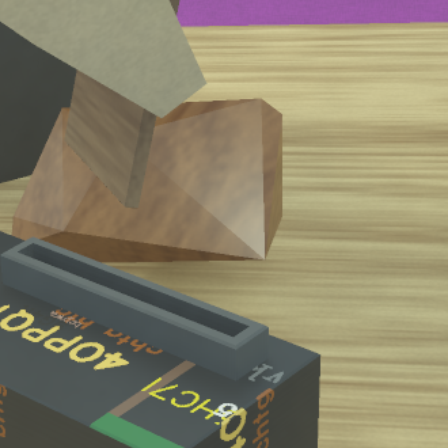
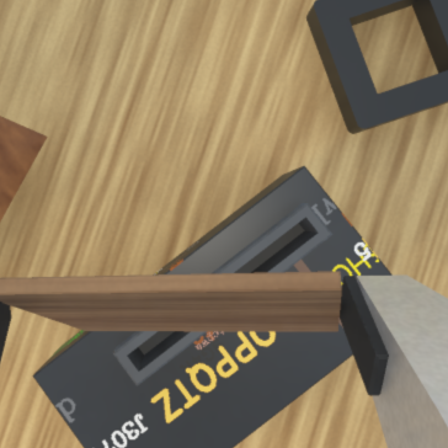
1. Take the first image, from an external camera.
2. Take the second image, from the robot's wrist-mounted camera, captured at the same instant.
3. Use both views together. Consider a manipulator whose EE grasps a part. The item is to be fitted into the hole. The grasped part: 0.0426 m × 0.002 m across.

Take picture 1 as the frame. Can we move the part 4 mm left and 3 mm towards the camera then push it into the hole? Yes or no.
No. That move goes the wrong way. Swing the part's tail end 13.3 degrees left and 13.8 degrees towards the camera, pivoting on its leading end. Twist it 36.6 degrees counterclockwise, as seen from its tail end. Shift the part 4 mm right and 3 mm towards the camera. Then slide it straight in.
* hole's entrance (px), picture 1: (126, 286)
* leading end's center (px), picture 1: (97, 172)
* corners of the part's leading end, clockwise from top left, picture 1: (63, 141), (75, 143), (138, 209), (124, 207)
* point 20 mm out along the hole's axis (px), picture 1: (121, 172)
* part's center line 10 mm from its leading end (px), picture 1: (110, 108)
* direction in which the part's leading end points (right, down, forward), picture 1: [-0.15, 0.94, 0.31]
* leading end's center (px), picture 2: (206, 325)
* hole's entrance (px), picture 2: (222, 294)
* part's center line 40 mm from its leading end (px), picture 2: (148, 283)
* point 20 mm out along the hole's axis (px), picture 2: (228, 308)
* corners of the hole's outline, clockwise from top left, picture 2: (126, 355), (305, 216), (318, 232), (138, 372)
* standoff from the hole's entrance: 19 mm
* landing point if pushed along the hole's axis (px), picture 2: (203, 309)
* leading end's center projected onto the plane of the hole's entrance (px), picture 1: (103, 278)
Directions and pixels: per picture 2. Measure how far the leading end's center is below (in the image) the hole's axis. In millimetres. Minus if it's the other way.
3
